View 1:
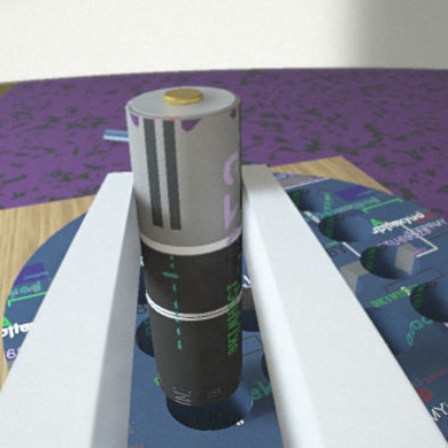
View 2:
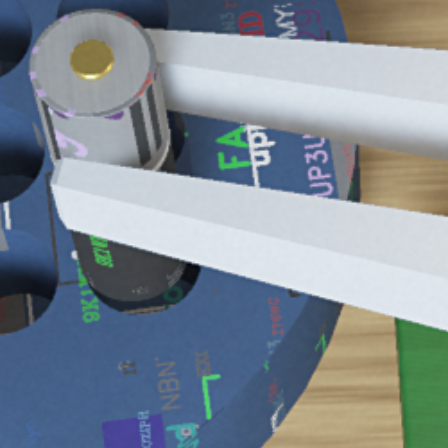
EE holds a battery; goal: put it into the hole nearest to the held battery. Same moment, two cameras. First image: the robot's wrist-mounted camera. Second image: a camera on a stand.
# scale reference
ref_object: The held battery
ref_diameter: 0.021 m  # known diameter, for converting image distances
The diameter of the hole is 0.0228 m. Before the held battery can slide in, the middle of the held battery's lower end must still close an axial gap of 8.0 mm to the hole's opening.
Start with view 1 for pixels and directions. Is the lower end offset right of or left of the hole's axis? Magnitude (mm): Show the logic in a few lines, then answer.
Lower end at (199, 375), hole at (209, 397)
Gap along the axis ≈ 8.0 mm
Pushed straight in, it lands at (201, 396)
Its miss has a component of 8.2 px left
Scale that way ≈ 3.86 px/mm
Offset = 8.2 / 3.86 = 2.1 mm
=> 2.1 mm left

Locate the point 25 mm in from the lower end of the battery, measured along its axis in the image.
(194, 298)

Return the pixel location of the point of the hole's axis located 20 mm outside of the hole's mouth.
(206, 342)

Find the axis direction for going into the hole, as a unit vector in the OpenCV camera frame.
[0.04, 0.91, 0.41]

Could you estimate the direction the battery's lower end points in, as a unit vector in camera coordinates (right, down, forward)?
[0.04, 0.91, 0.41]

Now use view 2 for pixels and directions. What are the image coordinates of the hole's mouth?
(142, 261)

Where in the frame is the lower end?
(133, 251)

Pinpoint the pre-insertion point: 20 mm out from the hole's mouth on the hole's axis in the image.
(132, 213)

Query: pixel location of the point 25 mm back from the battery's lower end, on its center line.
(120, 189)

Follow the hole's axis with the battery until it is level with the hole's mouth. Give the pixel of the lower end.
(137, 270)

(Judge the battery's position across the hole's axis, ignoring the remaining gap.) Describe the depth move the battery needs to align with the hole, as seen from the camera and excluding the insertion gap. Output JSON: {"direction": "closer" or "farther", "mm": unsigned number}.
{"direction": "farther", "mm": 1.7}
